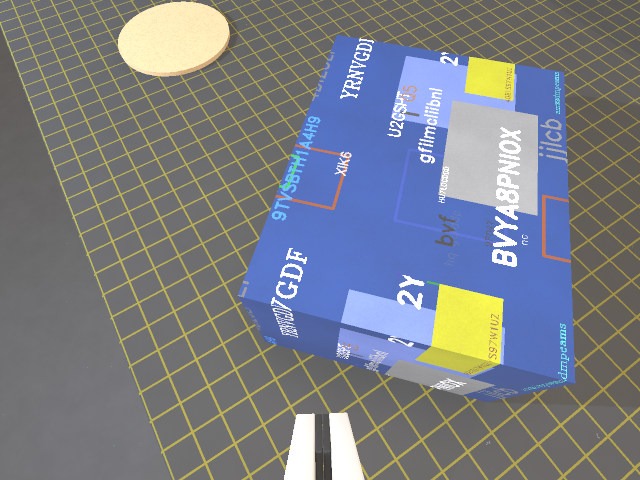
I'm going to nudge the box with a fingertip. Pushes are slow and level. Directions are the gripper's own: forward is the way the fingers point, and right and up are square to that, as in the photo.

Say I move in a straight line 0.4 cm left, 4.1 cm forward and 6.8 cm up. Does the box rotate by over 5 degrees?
Yes.

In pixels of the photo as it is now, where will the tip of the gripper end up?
[309, 233]

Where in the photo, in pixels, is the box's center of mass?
[409, 211]
